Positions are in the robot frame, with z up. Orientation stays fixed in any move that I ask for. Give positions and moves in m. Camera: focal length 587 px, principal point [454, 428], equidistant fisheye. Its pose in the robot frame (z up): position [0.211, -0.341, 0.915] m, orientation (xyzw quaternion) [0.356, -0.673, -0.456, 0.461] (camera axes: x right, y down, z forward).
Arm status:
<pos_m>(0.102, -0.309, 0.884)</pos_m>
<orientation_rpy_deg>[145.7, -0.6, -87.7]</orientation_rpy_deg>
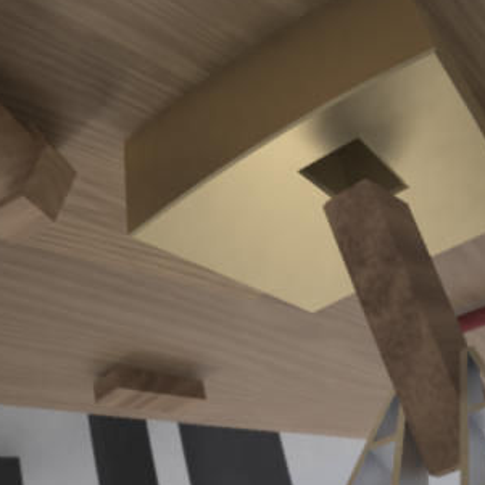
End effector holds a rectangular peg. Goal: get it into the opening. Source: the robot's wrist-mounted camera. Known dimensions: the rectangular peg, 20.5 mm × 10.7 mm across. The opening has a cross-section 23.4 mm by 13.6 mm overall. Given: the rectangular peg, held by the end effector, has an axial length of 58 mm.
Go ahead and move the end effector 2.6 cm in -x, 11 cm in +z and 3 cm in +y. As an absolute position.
(0.076, -0.279, 0.994)
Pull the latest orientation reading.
[145.7, -0.6, -87.7]
